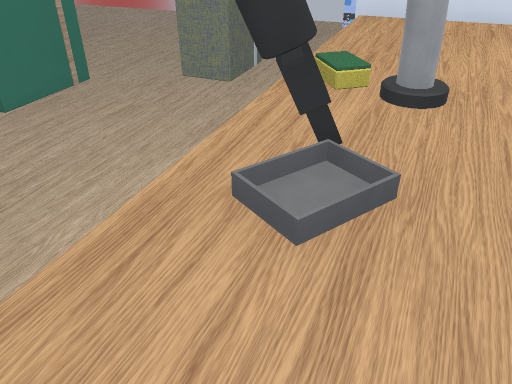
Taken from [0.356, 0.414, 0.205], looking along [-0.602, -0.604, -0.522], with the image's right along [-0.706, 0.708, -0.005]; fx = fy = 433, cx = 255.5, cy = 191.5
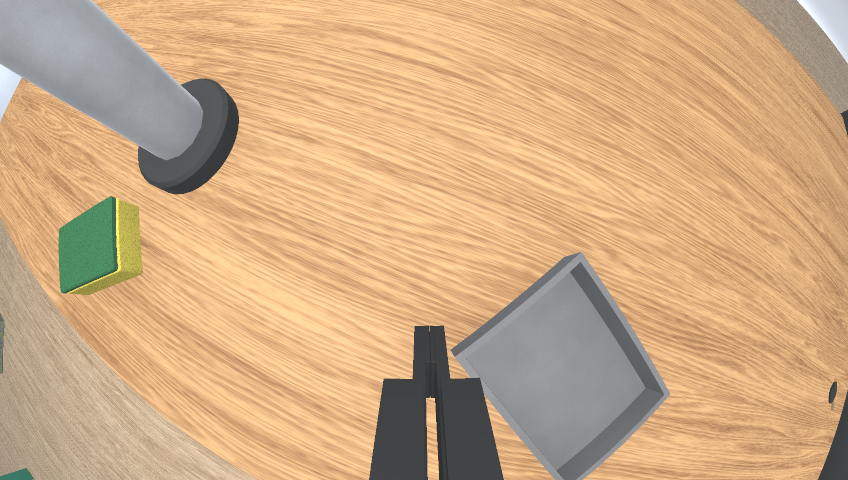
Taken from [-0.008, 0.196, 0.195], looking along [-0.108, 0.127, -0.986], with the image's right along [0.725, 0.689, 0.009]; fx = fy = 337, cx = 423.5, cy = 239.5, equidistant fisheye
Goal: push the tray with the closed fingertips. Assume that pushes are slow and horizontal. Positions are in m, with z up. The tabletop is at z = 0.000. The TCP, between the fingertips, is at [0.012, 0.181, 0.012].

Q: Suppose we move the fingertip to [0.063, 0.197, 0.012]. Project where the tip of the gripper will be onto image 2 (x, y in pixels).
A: [515, 380]

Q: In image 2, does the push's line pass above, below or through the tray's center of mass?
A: Below it

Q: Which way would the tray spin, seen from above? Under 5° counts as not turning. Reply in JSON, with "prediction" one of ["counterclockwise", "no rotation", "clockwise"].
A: {"prediction": "counterclockwise"}

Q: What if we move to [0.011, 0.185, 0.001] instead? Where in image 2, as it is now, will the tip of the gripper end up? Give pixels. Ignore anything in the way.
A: [430, 333]
